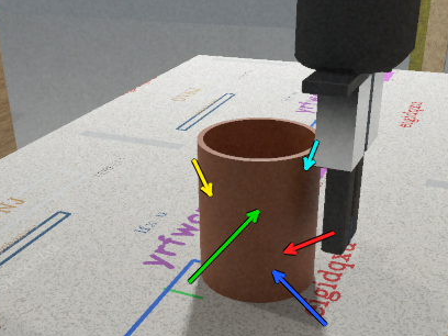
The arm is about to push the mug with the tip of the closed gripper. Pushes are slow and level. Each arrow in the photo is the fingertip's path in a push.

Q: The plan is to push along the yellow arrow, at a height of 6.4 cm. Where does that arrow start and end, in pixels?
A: From [194, 160] to [210, 194]

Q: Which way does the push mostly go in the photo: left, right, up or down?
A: down

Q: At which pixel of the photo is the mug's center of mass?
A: [261, 211]

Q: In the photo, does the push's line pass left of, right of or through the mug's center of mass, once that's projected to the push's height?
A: Left of it

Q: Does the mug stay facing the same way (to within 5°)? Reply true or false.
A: false
